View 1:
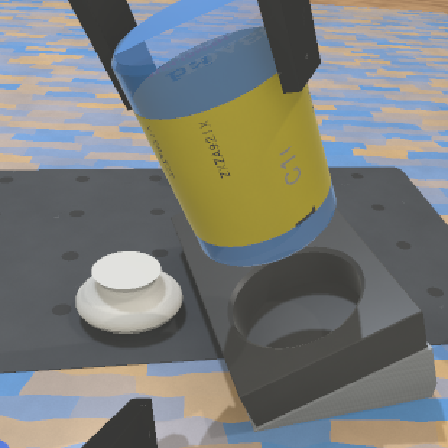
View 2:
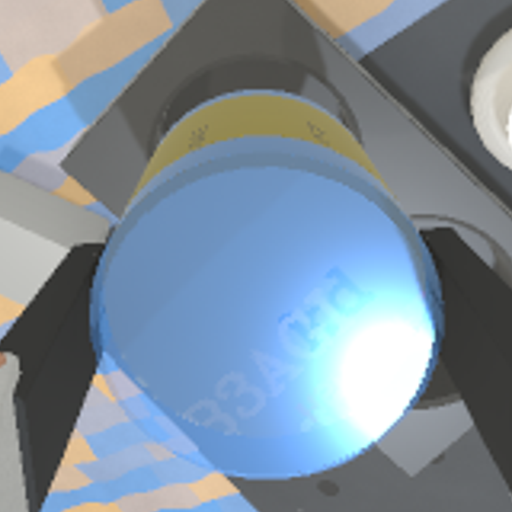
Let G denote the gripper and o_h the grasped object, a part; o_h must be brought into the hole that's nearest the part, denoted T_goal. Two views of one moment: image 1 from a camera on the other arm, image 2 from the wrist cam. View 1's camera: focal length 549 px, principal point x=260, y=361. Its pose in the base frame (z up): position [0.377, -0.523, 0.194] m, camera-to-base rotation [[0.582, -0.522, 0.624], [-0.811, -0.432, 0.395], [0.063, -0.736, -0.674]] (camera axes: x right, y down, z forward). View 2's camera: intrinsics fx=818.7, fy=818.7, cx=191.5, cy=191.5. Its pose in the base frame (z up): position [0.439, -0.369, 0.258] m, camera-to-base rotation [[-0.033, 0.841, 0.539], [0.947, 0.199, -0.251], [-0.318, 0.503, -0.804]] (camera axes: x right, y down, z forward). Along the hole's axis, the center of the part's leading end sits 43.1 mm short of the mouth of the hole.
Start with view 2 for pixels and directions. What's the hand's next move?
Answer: It's lined up and straight, so push it straight in.
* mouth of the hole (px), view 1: x=293, y=294
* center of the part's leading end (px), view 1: x=267, y=221
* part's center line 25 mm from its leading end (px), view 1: x=248, y=170
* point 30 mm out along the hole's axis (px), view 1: x=276, y=246
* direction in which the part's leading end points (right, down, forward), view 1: [0.31, 0.62, 0.72]
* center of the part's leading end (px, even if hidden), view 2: x=257, y=202
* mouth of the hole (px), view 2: x=254, y=162
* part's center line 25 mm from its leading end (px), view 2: x=259, y=230
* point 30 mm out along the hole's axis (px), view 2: x=255, y=186
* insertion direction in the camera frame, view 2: [0.06, -0.25, 0.97]
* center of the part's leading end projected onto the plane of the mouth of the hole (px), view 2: x=255, y=166
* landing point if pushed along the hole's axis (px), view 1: x=293, y=292
